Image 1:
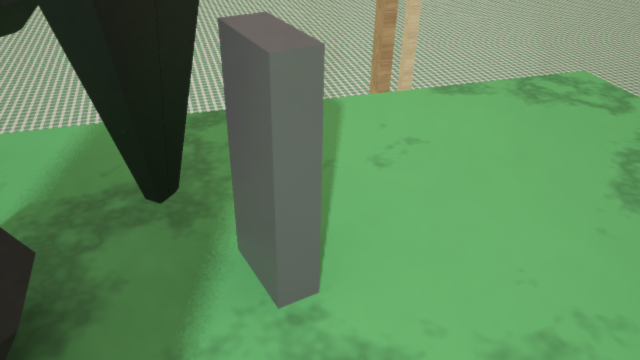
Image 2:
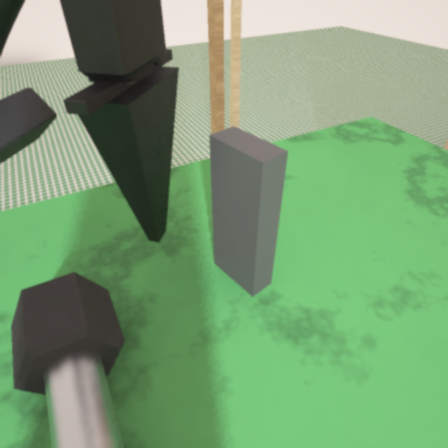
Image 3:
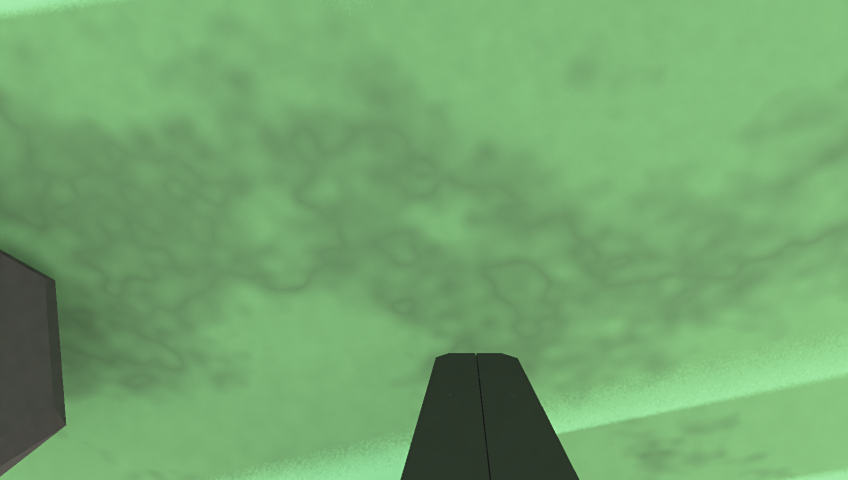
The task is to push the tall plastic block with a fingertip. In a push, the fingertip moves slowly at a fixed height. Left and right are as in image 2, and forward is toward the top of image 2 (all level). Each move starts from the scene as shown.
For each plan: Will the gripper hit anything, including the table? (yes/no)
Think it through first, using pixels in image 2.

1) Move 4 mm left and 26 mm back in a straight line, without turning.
Path of the gripper's tip: (158, 237) to (145, 263)
Height above the table: 8 mm to 8 mm
Nothing is in the way.
Answer: no

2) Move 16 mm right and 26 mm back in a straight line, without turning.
Path of the gripper's tip: (158, 237) to (176, 263)
Height above the table: 8 mm to 8 mm
Nothing is in the way.
Answer: no
